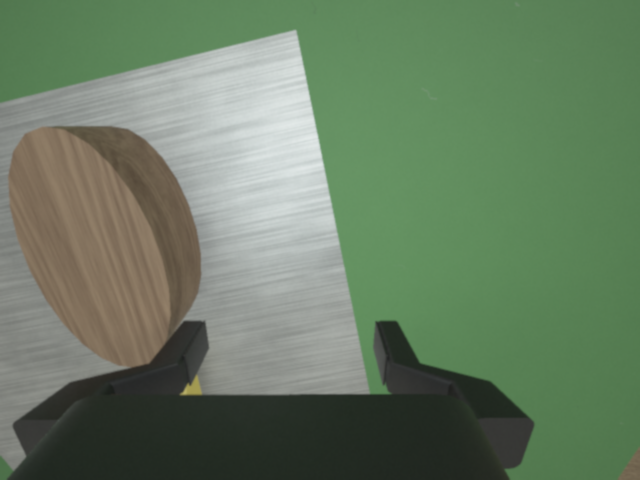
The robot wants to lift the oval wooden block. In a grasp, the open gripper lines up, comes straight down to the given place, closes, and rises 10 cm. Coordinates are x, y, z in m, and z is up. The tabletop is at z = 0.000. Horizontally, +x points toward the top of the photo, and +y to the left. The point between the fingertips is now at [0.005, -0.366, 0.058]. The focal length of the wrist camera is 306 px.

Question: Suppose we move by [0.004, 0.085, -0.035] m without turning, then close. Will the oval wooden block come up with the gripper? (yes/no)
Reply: yes

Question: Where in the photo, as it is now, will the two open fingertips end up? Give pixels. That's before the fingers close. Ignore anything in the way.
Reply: [61, 284] and [196, 284]

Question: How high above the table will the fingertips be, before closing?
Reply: 0.023 m

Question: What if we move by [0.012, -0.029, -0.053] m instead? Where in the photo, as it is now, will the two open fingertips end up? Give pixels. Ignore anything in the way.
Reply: [288, 255] and [409, 255]

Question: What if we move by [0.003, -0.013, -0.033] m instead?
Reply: [254, 287] and [388, 288]

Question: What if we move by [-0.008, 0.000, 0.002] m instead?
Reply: [208, 353] and [373, 353]

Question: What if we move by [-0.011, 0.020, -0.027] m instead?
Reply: [188, 318] and [323, 318]
